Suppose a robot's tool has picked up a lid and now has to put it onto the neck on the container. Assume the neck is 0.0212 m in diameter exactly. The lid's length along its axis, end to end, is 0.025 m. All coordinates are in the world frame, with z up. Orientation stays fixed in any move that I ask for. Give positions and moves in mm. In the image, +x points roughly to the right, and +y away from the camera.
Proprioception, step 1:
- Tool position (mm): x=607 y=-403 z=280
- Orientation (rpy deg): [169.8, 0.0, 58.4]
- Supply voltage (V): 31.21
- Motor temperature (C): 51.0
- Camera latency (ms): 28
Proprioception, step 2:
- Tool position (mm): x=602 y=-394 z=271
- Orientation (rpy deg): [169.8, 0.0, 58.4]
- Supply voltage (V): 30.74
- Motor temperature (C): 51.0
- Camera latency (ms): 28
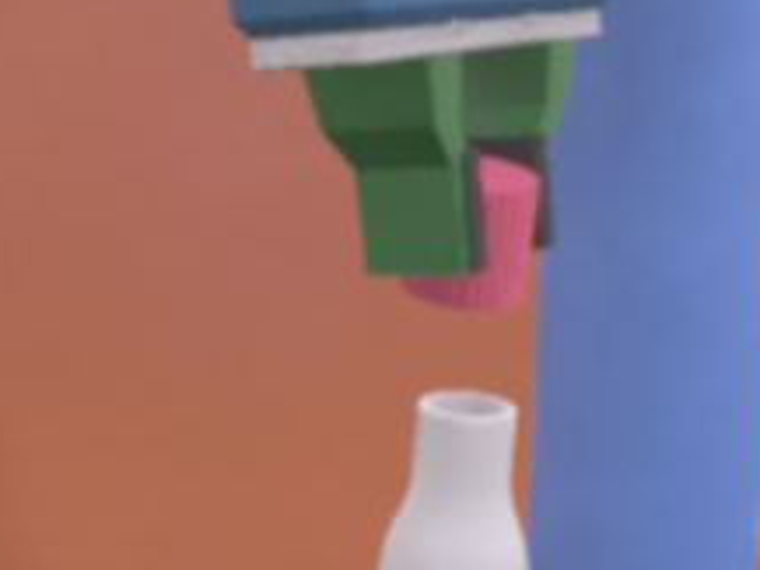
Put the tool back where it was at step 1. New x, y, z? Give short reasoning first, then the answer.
Now at x=602 y=-394 z=271
Move by x=5 y=-9 z=9
x: 602 + 5 = 607
y: -394 - 9 = -403
z: 271 + 9 = 280
Answer: x=607 y=-403 z=280

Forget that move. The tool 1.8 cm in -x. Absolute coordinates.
x=584 y=-394 z=271

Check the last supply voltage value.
30.74 V
